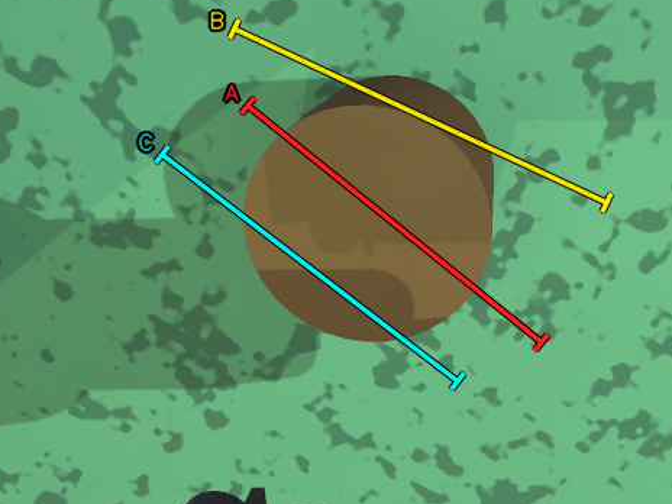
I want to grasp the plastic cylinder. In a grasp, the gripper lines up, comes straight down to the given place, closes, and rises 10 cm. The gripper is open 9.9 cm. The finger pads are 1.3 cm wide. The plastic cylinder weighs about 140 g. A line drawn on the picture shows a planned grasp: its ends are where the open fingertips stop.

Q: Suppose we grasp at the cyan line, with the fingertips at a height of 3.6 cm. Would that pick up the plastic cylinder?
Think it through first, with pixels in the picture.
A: Open fingertips: [162, 154] and [457, 381]
Way in: clear.
The fingers overlap it by 1.9 cm from their tips.
They meet a corner or a slope.
That's too steep for friction to hold.
Answer: No.
